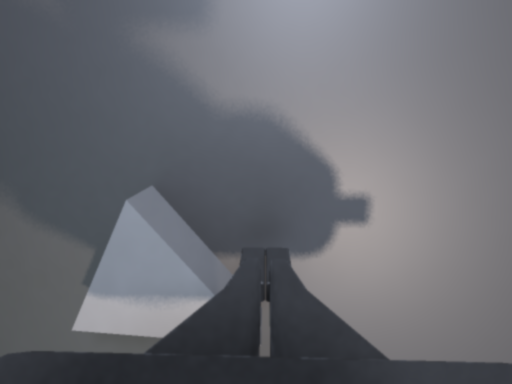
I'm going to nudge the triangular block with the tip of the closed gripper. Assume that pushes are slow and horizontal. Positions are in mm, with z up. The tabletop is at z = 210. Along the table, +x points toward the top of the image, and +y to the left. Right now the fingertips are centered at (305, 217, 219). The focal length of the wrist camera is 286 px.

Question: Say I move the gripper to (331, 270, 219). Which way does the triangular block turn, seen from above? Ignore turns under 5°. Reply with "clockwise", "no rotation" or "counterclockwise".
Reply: counterclockwise

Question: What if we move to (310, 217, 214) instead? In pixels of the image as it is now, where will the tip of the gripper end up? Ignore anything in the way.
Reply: (265, 241)

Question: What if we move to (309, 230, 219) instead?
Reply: (234, 248)

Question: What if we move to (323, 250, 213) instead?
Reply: (190, 211)
